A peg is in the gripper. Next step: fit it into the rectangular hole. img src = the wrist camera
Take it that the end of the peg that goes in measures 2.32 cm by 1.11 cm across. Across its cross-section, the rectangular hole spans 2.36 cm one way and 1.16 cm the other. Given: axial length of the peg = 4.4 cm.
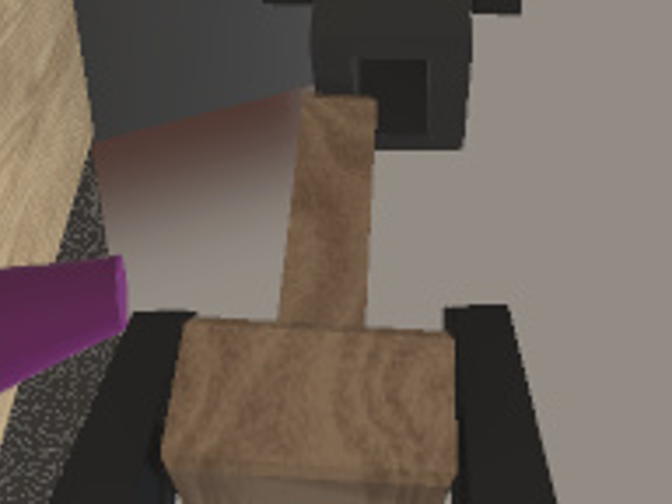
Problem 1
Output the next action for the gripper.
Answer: Turn the peg 3° anticlockwise, as seen from its tail end. Move the peg 8.0 mm to the right and 8.8 mm nearer to the camera. Then guide it straight in.
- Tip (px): (339, 126)
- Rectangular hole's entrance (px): (391, 98)
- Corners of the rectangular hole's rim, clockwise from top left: (351, 58), (430, 59), (427, 134), (356, 133)
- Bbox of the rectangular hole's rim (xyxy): [351, 58, 430, 134]
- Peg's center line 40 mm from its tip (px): (312, 460)
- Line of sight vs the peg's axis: 66°
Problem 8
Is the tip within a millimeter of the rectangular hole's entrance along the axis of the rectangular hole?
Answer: Yes
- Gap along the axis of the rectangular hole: 0.5 mm
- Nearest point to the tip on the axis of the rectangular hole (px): (391, 101)
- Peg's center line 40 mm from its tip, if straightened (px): (319, 460)
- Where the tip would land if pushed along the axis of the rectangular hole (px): (339, 123)
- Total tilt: 1°
